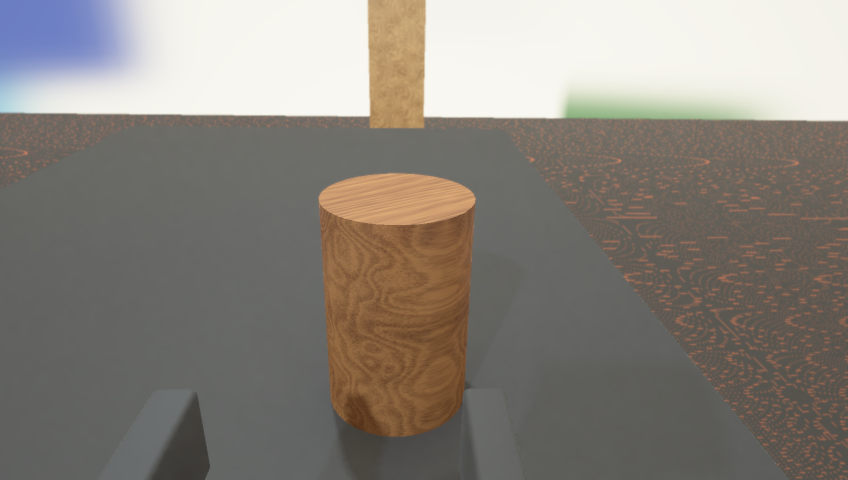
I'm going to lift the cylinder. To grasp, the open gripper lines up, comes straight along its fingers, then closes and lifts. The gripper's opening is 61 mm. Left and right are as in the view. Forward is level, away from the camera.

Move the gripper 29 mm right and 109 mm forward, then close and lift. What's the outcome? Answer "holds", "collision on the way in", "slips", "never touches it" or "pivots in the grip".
collision on the way in

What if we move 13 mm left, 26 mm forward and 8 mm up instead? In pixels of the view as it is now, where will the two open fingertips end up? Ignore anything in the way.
[186, 340] and [408, 340]

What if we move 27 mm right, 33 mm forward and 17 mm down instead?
[340, 397] and [539, 396]

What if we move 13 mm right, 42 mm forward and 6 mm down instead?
[299, 350] and [493, 349]

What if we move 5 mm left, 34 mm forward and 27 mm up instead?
[216, 265] and [438, 266]
